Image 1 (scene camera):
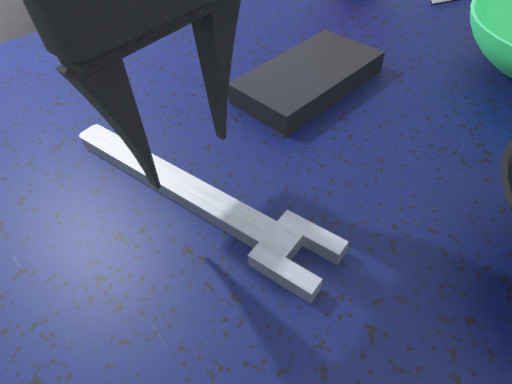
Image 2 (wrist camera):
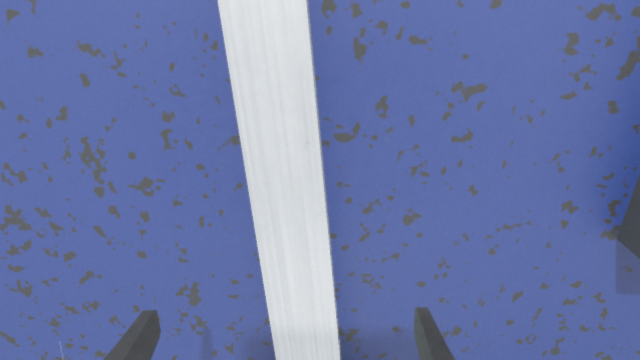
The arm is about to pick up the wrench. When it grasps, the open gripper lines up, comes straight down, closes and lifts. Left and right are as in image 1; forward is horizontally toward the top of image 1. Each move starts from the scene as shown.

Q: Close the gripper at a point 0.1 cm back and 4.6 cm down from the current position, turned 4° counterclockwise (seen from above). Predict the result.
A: A finger hits the table on the way in.

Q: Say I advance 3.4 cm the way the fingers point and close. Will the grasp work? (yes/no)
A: yes

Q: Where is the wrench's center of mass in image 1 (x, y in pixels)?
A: (198, 196)

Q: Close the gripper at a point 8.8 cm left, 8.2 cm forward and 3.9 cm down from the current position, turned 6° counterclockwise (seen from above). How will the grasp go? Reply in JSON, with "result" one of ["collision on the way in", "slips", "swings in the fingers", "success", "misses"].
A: {"result": "swings in the fingers"}

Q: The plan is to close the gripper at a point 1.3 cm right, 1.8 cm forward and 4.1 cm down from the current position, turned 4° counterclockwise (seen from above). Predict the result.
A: A finger hits the wrench on the way in.

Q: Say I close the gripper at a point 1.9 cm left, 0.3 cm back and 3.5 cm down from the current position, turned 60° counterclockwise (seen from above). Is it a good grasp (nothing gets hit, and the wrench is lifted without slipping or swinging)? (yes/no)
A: no
